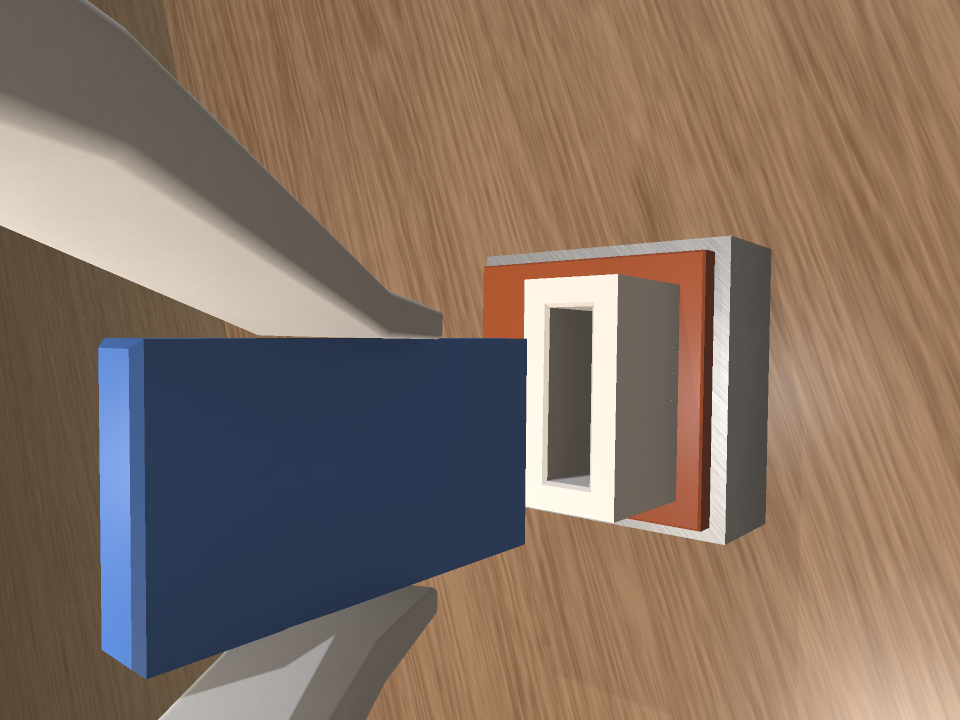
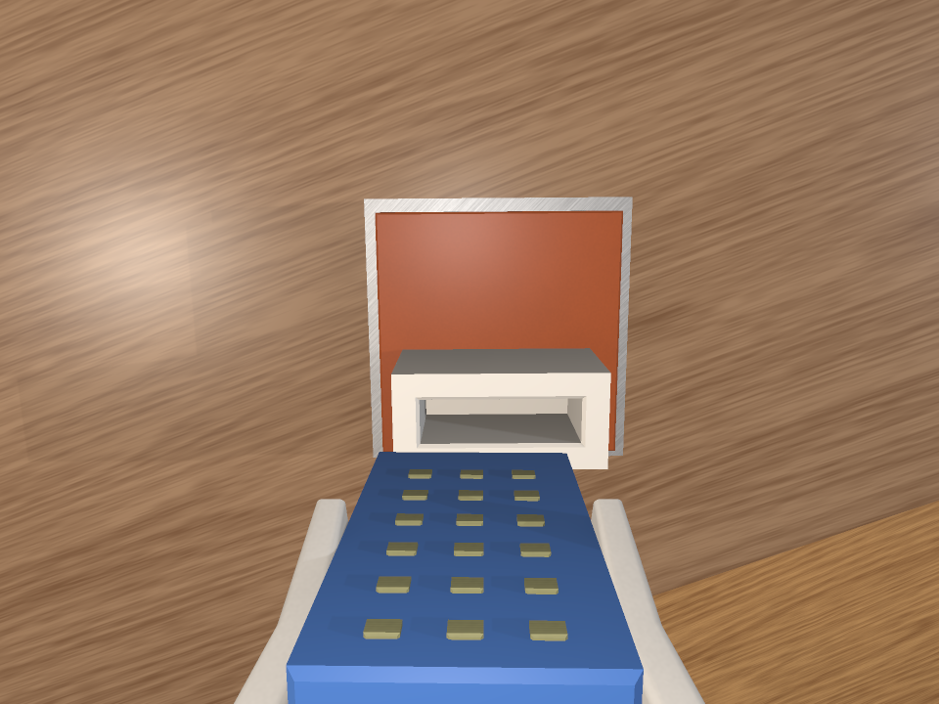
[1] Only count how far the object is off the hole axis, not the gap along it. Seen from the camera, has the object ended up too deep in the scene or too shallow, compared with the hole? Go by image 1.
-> Too shallow

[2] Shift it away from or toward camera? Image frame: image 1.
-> Away

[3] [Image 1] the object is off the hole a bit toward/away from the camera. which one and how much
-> toward, 3 mm

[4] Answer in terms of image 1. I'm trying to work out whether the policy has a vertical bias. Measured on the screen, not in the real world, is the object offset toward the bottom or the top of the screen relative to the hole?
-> Bottom

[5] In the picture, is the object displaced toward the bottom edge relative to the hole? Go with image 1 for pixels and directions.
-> Yes
